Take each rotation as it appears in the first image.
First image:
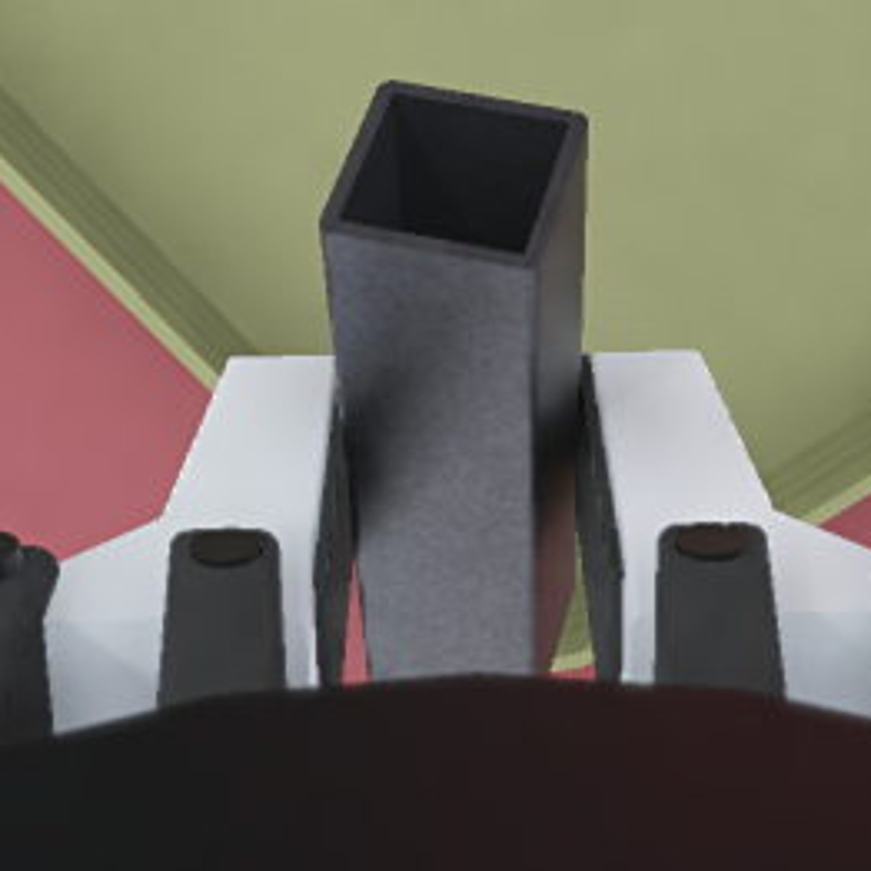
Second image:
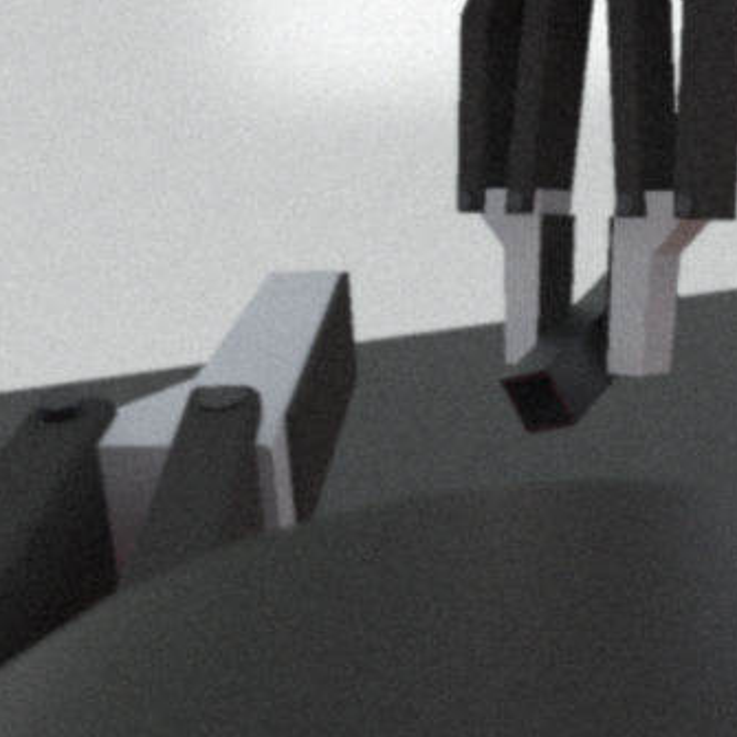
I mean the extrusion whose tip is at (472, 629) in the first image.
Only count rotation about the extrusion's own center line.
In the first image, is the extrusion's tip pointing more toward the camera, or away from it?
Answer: away

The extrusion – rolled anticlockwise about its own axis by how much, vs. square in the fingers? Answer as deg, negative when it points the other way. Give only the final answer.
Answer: -16.2
